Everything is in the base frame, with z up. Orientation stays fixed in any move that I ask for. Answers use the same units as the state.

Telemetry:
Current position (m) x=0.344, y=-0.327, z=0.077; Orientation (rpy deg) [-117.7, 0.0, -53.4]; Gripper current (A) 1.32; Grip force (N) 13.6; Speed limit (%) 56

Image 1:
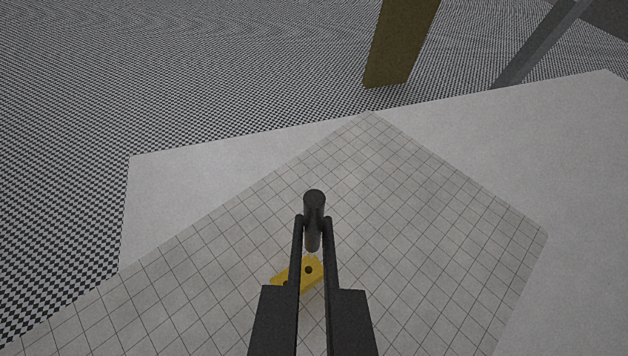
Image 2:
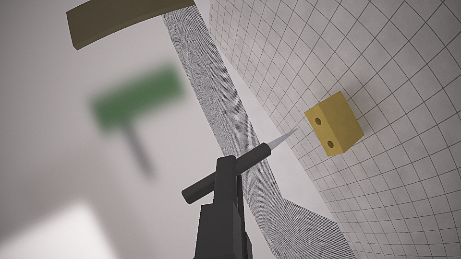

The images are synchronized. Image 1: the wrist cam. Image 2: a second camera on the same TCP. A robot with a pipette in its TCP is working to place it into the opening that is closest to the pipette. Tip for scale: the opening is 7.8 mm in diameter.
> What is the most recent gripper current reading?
1.32 A
